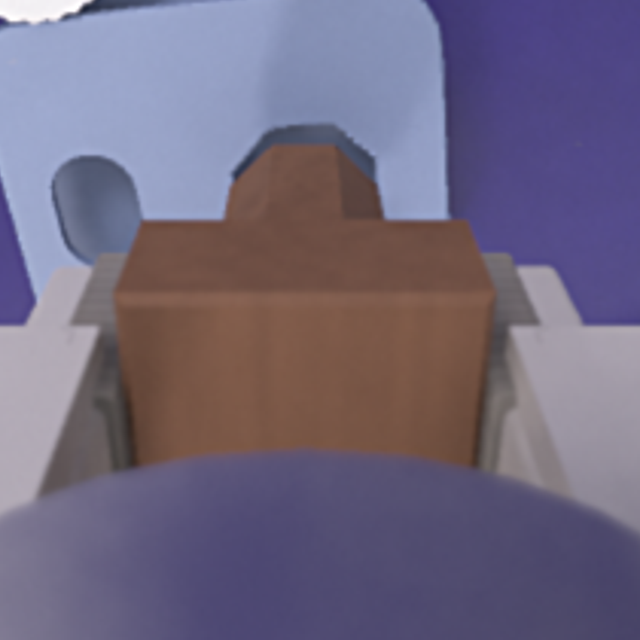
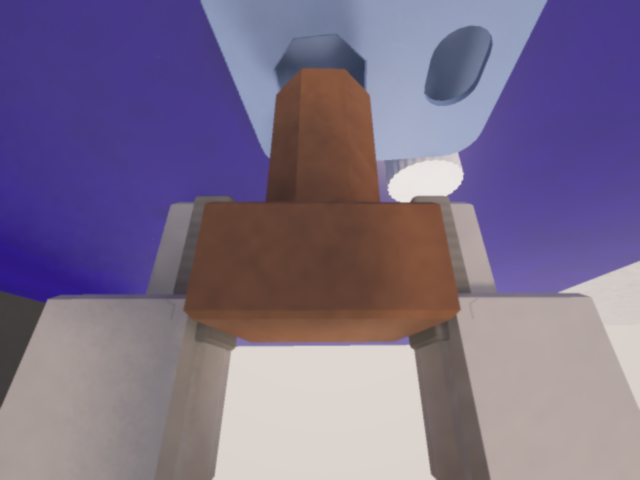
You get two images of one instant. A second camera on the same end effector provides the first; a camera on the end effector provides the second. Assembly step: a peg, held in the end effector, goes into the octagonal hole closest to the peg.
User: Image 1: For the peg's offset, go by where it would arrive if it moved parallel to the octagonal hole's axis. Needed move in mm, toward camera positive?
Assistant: -0.8 mm
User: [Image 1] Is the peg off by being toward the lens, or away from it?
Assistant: Toward the lens, 0.8 mm.
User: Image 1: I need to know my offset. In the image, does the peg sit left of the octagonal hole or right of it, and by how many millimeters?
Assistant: Left of it, 0.6 mm
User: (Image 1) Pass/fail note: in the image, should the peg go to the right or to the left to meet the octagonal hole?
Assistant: To the right
